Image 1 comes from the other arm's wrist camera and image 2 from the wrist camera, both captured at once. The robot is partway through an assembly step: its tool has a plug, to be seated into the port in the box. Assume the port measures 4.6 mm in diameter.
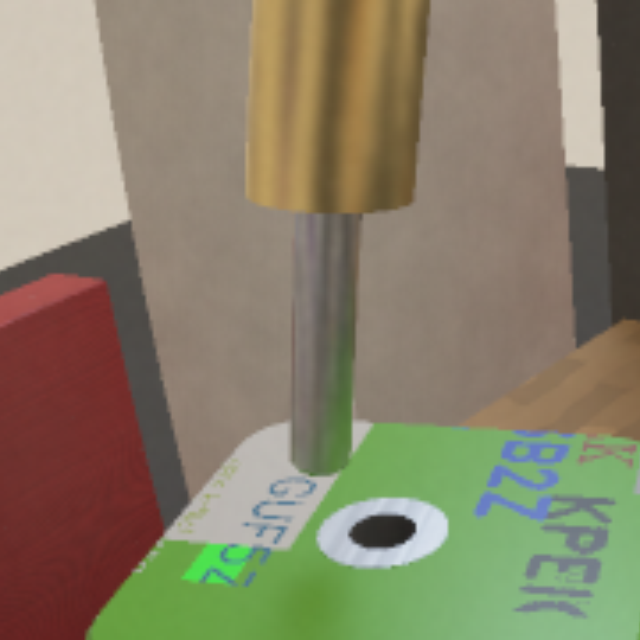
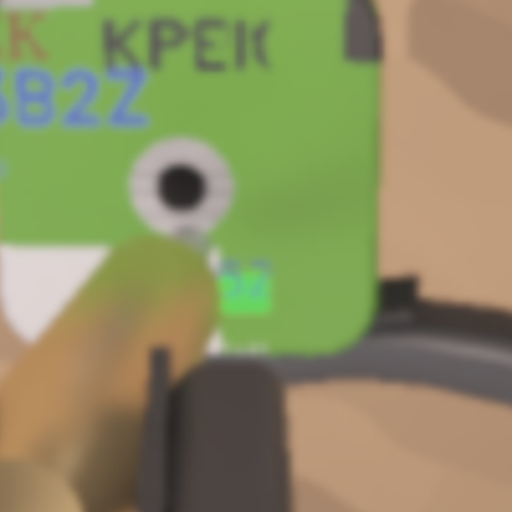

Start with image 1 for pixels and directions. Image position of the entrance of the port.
(382, 531)
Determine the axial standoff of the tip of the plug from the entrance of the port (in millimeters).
5 mm
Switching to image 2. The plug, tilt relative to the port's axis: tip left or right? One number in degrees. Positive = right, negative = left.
5.6
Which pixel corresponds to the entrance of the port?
(181, 187)
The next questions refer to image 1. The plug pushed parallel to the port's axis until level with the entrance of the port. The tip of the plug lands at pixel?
(329, 535)
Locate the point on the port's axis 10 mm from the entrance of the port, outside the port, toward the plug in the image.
(368, 396)
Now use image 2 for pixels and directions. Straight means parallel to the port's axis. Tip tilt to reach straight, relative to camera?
5.7° toward the camera.
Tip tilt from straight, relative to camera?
5.7° away from the camera.
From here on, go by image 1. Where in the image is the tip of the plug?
(320, 467)
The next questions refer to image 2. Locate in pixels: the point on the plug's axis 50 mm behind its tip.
(61, 451)
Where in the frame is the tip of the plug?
(189, 245)
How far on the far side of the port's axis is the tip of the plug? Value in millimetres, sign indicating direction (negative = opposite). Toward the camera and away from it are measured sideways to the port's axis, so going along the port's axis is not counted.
3
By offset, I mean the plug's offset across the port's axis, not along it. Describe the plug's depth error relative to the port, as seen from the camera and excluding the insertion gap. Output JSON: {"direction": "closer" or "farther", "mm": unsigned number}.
{"direction": "farther", "mm": 3}
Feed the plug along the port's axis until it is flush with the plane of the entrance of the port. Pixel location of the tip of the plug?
(193, 225)
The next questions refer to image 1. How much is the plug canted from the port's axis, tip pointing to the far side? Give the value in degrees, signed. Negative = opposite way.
-1.4
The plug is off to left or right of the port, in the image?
Left
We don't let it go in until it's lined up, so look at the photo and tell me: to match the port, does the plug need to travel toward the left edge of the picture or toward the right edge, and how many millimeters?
Toward the right edge, 4 mm
